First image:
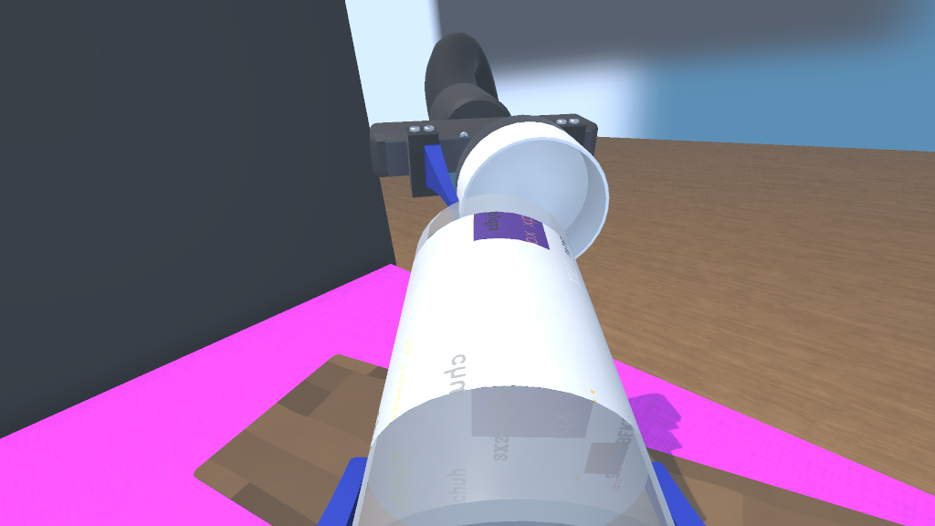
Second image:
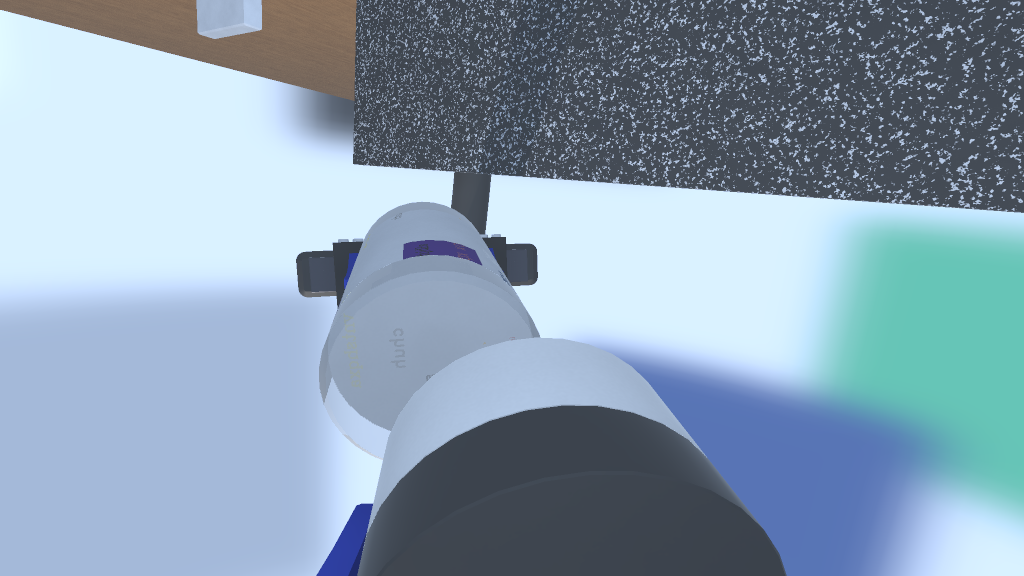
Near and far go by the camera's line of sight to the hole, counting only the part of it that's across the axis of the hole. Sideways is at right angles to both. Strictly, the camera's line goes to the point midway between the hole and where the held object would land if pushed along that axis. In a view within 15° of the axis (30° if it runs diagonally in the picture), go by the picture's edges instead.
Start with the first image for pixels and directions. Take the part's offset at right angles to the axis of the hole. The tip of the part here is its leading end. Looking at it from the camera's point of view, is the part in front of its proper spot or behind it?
behind
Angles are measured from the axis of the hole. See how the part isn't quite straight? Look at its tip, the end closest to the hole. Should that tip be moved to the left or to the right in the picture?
Left
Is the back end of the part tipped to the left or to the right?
left
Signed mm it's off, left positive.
24.2 mm
